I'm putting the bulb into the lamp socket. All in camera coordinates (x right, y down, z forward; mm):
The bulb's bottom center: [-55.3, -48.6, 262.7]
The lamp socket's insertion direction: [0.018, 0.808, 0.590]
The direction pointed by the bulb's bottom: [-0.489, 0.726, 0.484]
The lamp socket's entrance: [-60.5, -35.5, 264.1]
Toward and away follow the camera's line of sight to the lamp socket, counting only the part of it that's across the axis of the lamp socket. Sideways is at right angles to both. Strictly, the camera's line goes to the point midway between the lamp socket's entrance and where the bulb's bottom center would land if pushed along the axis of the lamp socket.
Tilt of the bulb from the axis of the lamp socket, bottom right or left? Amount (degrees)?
Left, 30 degrees
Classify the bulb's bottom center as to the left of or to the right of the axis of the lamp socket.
Right
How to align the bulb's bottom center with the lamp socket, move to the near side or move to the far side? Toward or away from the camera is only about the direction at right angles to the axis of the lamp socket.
Near side
